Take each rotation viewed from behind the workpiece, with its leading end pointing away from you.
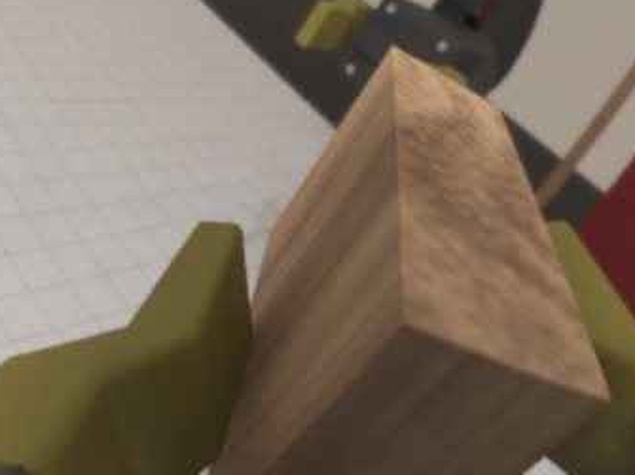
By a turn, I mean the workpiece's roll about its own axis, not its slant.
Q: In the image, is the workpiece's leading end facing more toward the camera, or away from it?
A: Away

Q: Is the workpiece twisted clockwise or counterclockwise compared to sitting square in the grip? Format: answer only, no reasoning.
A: Clockwise

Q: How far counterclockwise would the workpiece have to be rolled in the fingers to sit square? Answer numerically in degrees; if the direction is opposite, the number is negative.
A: +32
